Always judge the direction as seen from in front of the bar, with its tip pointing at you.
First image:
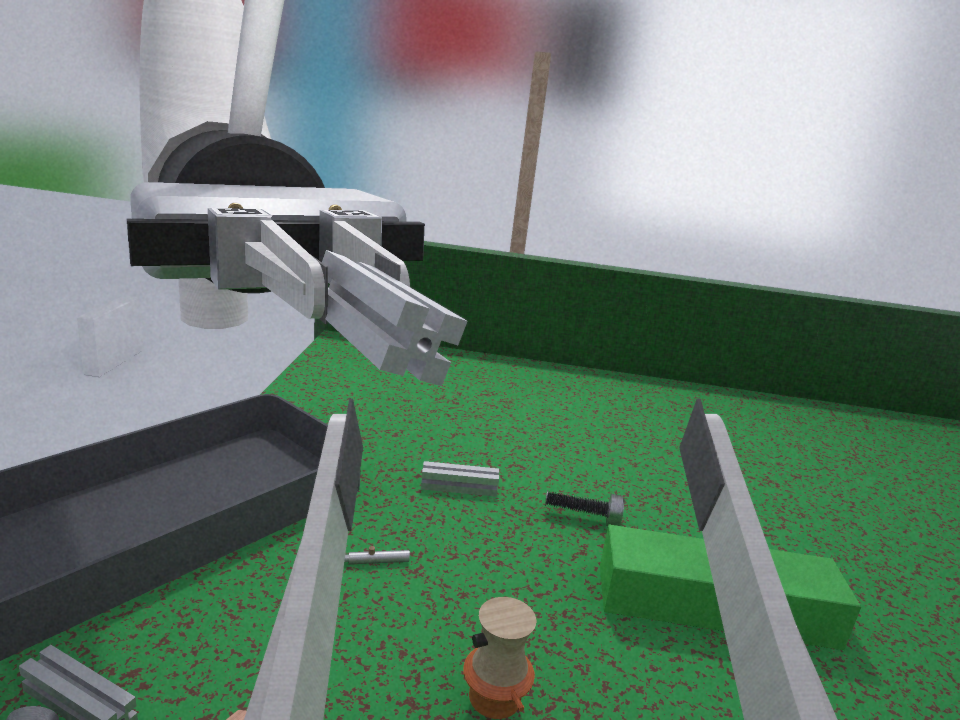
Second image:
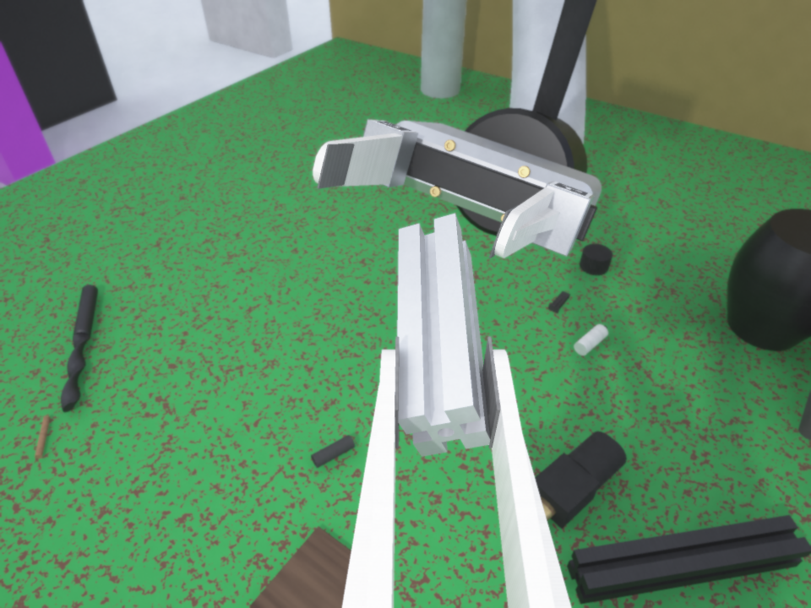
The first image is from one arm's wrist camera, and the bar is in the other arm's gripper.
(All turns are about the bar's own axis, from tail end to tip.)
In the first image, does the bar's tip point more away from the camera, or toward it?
toward
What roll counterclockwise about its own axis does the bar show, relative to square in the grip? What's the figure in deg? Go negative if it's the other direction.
-20
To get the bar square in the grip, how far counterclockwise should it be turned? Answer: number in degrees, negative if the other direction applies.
20
